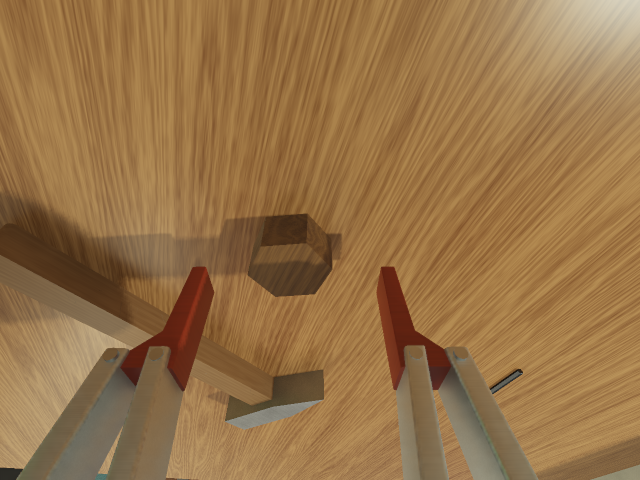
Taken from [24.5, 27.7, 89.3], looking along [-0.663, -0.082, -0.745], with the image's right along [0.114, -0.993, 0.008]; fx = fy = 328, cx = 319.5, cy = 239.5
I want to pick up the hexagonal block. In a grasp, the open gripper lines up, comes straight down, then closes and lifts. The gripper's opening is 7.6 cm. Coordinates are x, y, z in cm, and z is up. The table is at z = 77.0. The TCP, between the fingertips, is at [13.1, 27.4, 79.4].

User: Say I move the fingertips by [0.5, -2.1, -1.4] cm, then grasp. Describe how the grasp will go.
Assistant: A finger hits the hexagonal block on the way in.
